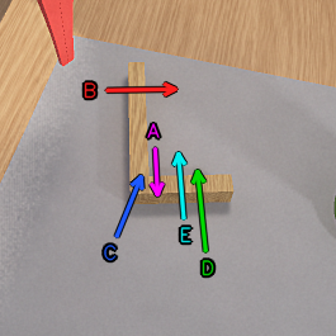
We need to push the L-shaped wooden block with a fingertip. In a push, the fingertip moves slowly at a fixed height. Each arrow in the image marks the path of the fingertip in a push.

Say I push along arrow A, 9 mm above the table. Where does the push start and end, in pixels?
From (155, 148) to (157, 194)

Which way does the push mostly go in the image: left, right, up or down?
down

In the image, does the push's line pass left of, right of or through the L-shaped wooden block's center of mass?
Through it

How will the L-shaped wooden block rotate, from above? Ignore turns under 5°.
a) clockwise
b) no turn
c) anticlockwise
b
